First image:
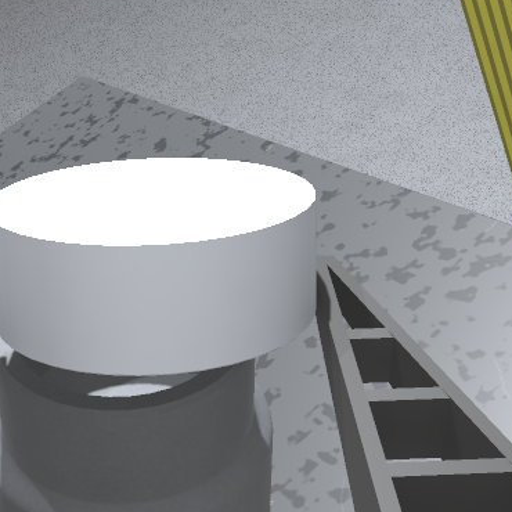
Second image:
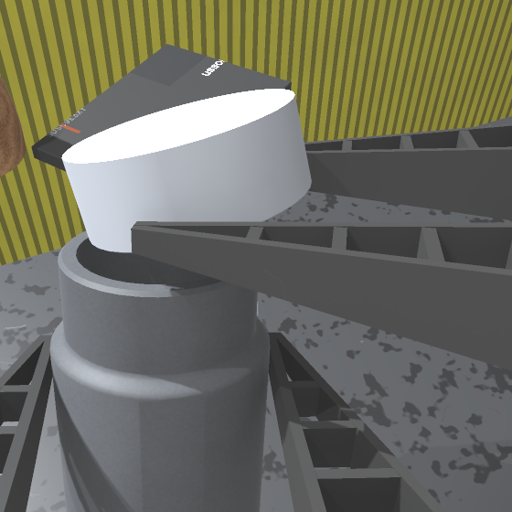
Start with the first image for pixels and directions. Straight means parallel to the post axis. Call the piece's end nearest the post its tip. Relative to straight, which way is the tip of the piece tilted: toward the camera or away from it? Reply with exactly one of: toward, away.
toward
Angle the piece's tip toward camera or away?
away
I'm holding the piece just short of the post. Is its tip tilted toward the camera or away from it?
Toward the camera.
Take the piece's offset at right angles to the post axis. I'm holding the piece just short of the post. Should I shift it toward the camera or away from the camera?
I should shift it away from the camera.
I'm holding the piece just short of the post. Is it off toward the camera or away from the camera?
It's off toward the camera.
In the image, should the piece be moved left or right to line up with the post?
Left
